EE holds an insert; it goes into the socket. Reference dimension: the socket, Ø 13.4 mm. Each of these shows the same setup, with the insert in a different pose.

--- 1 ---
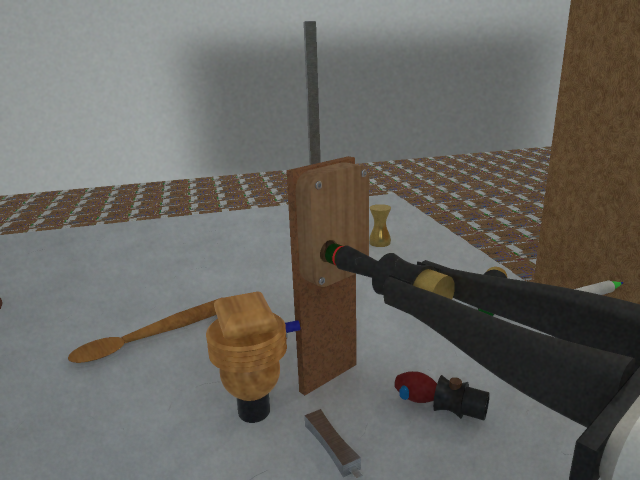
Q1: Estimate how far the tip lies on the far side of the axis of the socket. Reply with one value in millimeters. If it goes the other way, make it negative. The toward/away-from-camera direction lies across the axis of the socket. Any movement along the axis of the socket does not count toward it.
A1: 0.0

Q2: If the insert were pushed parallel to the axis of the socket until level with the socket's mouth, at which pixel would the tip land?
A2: [329, 251]

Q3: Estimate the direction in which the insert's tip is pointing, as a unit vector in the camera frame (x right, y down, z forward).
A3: [-0.67, -0.25, 0.70]

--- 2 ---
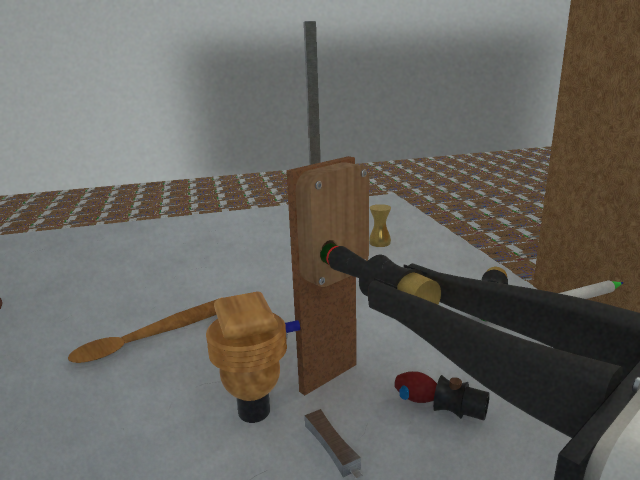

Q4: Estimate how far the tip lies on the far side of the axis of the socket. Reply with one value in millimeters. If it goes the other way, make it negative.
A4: -2.9

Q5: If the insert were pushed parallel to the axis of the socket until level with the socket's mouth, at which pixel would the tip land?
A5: [325, 251]

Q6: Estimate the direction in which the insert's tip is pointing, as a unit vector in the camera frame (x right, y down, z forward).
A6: [-0.58, -0.27, 0.77]

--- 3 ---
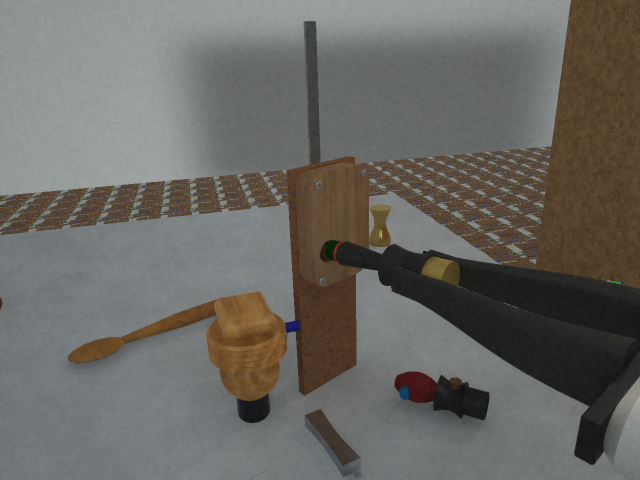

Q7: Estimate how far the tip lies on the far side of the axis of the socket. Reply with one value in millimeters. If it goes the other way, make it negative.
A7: +0.8

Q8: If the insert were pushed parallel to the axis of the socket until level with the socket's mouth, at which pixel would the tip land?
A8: [330, 249]

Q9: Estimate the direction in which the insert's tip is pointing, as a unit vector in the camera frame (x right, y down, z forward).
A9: [-0.74, -0.18, 0.65]

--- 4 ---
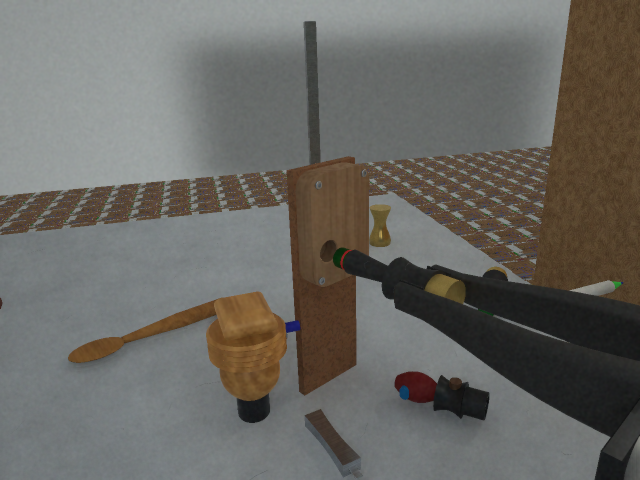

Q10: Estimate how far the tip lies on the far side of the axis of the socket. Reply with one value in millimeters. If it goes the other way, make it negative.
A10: +1.9

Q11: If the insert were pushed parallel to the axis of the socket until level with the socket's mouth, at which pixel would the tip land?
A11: [330, 253]

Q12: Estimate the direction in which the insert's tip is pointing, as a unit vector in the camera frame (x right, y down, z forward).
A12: [-0.68, -0.24, 0.69]

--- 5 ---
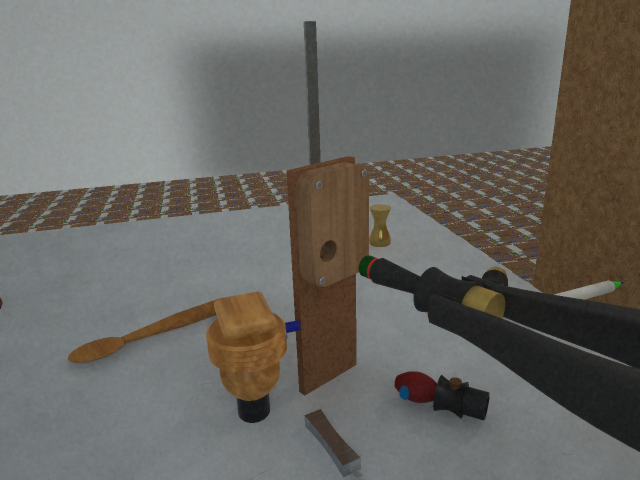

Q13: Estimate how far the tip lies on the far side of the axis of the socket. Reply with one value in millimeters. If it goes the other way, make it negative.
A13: -0.1

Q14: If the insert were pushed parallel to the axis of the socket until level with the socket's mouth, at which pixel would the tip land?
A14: [329, 251]

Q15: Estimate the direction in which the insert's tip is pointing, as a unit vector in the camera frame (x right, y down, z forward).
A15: [-0.67, -0.25, 0.70]

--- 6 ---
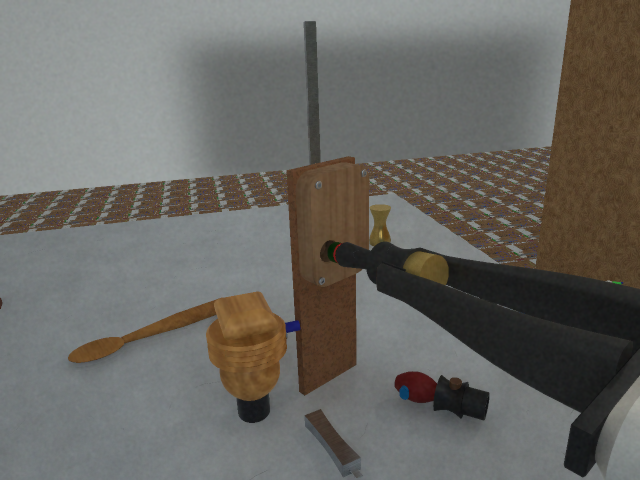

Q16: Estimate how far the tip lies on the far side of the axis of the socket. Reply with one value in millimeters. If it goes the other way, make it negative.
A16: +1.6

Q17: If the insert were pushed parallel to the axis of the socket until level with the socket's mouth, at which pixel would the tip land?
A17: [331, 250]

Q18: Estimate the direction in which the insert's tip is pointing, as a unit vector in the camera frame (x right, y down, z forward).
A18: [-0.57, -0.12, 0.81]

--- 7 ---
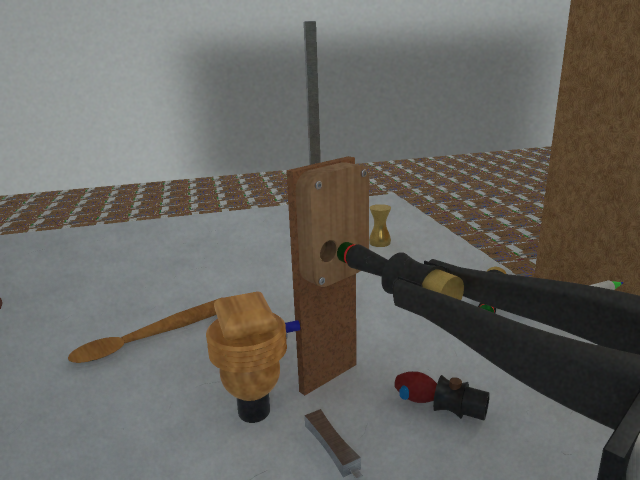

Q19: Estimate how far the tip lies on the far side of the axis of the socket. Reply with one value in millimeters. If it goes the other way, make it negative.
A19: +5.9

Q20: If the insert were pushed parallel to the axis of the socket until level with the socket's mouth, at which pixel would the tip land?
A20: [337, 248]

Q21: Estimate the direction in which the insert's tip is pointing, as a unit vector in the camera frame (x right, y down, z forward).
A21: [-0.63, -0.26, 0.73]

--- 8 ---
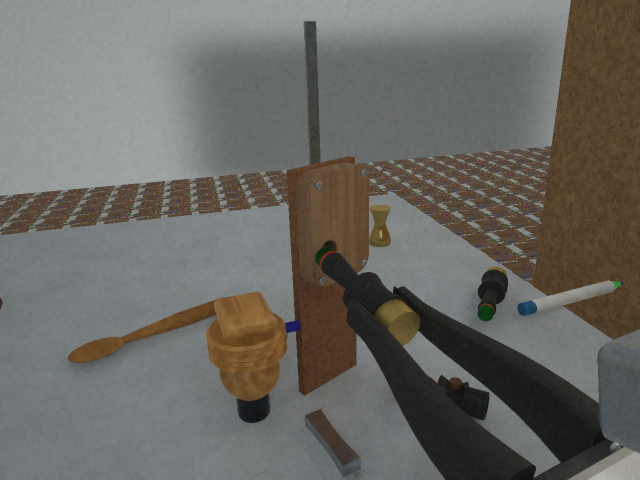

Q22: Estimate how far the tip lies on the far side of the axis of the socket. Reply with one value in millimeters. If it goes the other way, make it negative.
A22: -4.6

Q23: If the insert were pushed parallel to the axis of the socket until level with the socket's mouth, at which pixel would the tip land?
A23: [322, 254]

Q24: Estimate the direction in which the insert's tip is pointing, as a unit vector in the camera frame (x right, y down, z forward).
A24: [-0.47, -0.42, 0.78]
